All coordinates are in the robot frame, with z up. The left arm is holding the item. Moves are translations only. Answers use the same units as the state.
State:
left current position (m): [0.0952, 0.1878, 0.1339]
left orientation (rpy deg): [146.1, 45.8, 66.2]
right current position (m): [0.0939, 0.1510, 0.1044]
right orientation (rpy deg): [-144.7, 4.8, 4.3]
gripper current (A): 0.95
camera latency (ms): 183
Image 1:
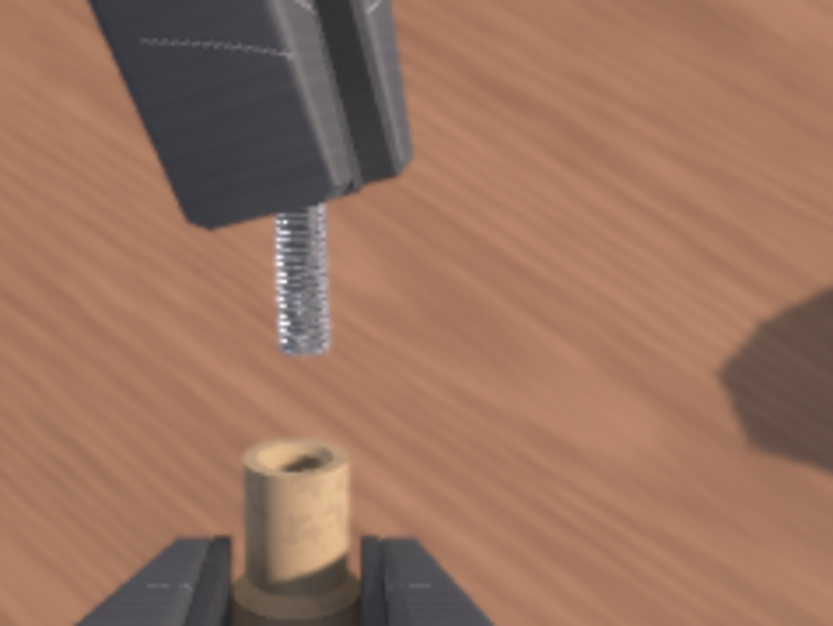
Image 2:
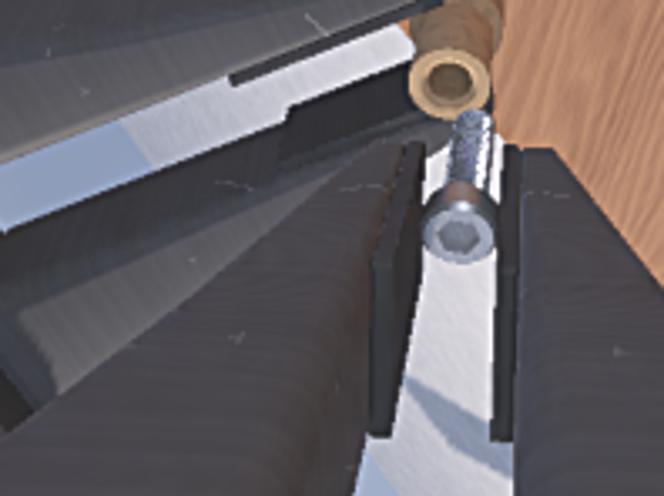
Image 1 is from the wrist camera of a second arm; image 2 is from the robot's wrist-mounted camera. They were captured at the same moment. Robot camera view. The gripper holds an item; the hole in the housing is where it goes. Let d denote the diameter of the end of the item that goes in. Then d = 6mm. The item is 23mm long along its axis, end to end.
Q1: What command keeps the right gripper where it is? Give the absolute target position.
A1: [0.0939, 0.1510, 0.1044]
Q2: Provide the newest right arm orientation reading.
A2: [-144.7, 4.8, 4.3]
